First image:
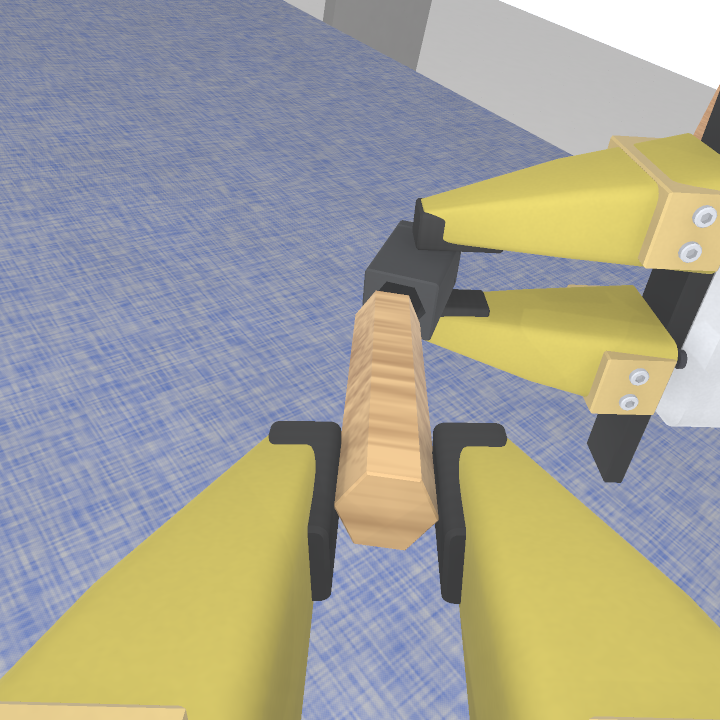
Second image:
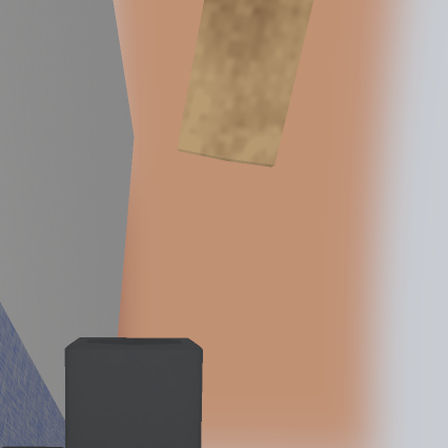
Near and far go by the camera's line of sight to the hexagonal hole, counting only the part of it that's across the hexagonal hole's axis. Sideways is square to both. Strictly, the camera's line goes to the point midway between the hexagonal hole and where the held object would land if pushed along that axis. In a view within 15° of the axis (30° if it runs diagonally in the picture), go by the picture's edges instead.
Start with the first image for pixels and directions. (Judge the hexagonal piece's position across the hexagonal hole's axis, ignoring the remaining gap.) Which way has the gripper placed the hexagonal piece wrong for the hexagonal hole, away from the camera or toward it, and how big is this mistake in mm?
Toward the camera, 10.1 mm.

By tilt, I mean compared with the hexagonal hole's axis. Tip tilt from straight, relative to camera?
14° away from the camera.

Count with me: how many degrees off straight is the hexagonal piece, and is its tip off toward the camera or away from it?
14 degrees, away from the camera.

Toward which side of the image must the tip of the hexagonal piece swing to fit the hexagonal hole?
Right

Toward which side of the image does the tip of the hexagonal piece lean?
Left

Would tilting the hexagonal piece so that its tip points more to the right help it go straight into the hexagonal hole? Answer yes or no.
yes

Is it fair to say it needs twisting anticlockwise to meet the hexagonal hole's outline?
Yes

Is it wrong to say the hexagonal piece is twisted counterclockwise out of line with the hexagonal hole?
Yes

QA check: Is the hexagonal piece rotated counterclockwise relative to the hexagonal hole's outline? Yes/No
No
